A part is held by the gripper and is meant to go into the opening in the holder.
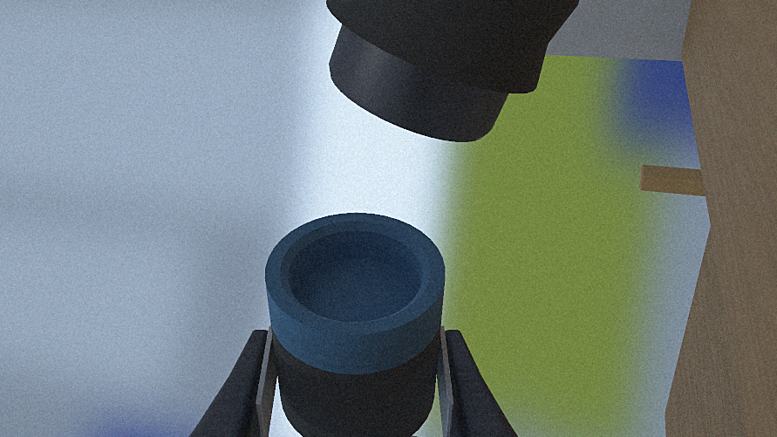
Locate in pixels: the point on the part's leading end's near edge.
[416, 133]
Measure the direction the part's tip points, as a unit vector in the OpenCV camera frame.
[-0.34, 0.81, 0.48]
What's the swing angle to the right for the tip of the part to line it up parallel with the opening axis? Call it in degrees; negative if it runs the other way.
20
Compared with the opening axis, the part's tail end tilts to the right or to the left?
right
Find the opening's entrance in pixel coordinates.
[355, 267]
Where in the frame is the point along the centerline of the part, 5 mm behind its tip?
[428, 50]
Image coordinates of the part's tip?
[408, 99]
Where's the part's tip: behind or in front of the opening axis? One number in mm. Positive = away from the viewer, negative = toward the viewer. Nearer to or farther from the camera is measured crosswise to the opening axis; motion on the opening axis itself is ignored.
-6.7
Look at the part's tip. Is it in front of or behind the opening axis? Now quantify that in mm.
in front, 6.7 mm
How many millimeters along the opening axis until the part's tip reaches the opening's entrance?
27.6 mm
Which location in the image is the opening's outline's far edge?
[357, 225]
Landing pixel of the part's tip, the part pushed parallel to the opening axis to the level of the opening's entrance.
[401, 306]
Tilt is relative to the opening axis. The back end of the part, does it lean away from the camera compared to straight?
Yes
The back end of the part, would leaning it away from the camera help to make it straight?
No
